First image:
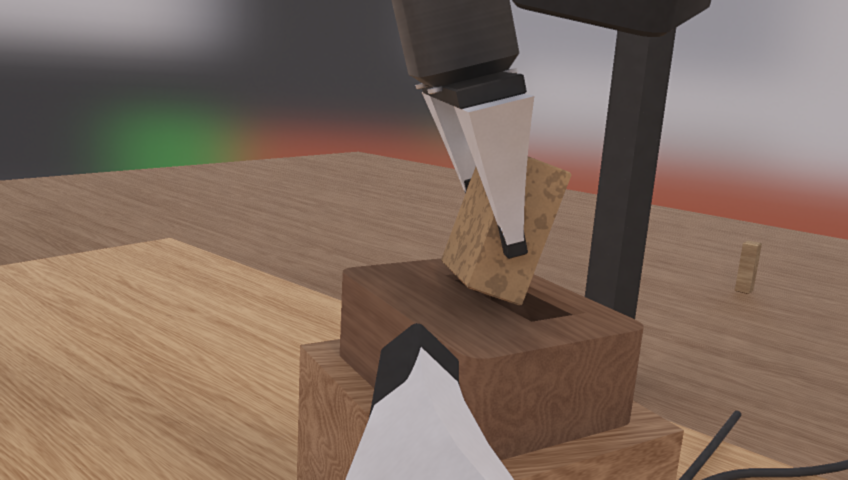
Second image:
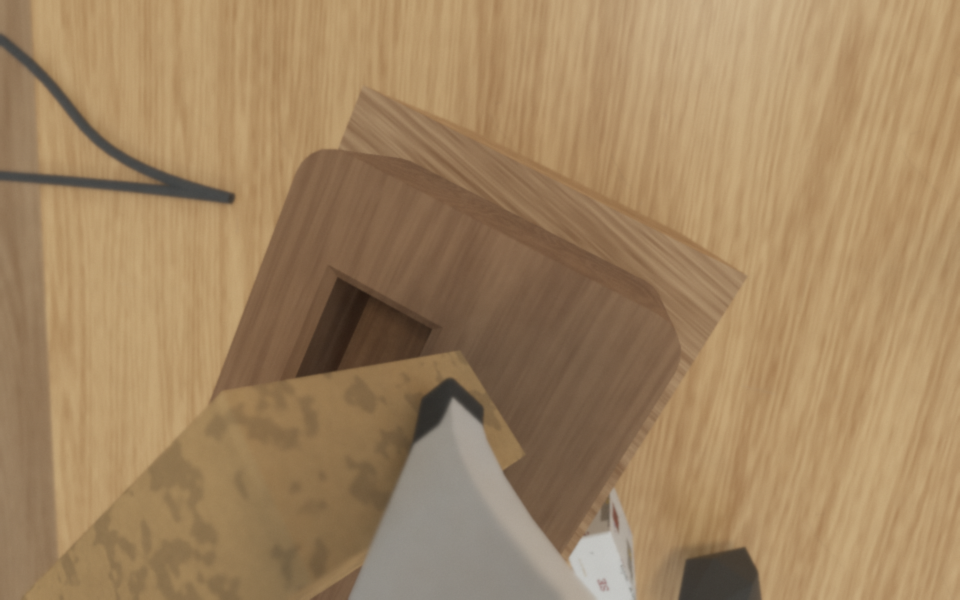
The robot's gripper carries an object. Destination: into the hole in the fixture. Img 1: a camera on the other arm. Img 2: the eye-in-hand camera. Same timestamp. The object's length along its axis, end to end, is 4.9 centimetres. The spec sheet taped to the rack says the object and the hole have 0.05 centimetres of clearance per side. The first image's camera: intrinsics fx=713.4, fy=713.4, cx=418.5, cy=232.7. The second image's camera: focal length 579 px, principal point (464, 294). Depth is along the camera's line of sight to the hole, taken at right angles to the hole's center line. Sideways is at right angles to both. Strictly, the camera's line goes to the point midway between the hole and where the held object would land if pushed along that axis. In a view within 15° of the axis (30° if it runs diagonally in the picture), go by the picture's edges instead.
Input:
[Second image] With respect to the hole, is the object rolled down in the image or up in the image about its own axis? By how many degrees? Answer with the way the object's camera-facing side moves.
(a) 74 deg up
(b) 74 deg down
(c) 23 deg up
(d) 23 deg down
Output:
d

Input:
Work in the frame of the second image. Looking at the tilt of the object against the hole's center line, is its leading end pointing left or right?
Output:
right

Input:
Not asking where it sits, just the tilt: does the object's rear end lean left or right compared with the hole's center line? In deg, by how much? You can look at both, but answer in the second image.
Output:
left, 18 deg
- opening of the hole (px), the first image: (511, 292)
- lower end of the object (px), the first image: (477, 281)
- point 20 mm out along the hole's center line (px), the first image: (515, 243)
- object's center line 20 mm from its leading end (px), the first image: (495, 232)
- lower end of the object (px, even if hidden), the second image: (393, 475)
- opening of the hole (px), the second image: (329, 419)
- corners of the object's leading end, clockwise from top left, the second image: (292, 493), (461, 355), (522, 452), (334, 579)
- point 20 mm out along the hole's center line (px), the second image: (273, 464)
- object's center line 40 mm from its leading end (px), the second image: (200, 562)
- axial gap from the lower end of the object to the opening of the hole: 6.7 mm
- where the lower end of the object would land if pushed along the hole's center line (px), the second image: (405, 459)
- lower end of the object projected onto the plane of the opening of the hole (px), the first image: (475, 298)

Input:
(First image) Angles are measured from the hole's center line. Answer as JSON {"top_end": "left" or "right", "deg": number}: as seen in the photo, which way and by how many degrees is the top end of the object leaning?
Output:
{"top_end": "right", "deg": 15}

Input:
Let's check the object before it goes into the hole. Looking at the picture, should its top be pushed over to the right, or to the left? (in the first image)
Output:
Left
